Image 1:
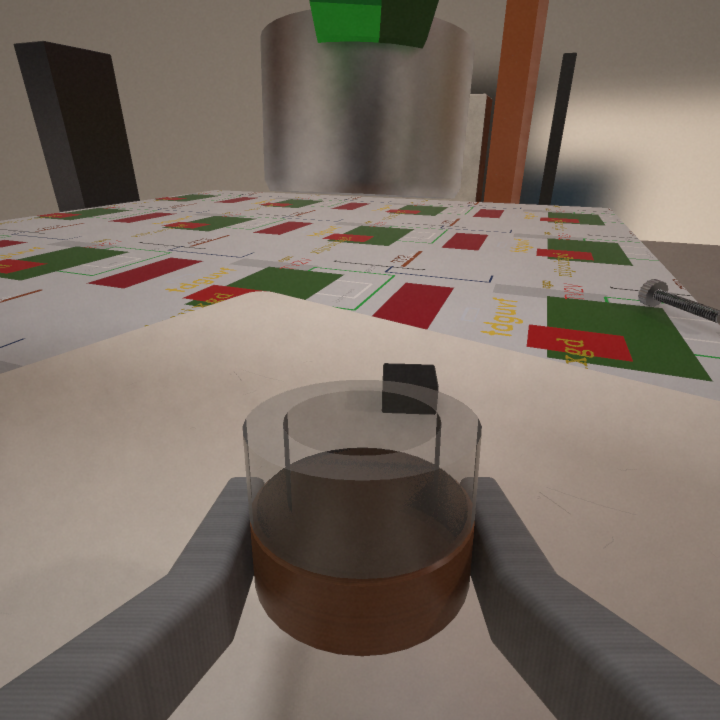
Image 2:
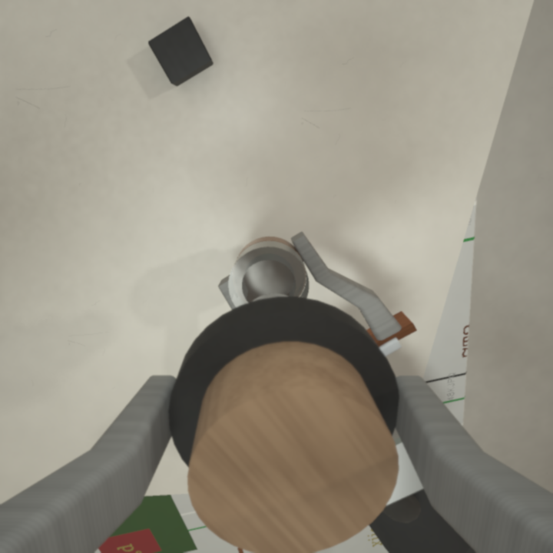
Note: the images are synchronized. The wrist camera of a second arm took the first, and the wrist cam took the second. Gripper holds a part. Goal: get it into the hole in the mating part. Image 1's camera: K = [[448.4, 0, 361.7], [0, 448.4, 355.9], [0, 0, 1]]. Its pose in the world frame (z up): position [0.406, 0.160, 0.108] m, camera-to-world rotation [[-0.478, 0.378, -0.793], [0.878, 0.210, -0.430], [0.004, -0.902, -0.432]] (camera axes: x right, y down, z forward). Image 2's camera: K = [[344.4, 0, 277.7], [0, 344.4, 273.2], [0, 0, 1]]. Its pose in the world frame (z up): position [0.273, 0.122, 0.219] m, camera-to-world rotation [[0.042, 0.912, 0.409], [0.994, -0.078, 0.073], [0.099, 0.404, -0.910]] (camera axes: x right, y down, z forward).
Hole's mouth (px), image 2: [268, 286]
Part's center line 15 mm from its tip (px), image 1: [366, 72]

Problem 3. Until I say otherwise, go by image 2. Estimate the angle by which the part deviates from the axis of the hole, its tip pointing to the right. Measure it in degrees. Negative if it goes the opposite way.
-4
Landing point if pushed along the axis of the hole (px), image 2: [273, 293]

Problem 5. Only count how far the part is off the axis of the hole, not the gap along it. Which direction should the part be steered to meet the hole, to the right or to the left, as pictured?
It should be steered to the left.
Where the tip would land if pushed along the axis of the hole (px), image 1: [362, 429]

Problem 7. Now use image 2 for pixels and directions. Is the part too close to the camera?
No.
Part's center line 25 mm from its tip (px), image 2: [278, 356]
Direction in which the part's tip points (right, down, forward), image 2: [-0.07, -0.30, 0.95]
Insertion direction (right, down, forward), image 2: [-0.01, -0.27, 0.96]
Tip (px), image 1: [362, 194]
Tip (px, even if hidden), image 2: [273, 323]
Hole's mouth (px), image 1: [362, 417]
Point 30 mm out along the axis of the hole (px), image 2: [267, 308]
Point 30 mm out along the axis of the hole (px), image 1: [362, 238]

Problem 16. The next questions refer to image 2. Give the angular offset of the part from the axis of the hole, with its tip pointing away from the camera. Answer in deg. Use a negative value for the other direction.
-1
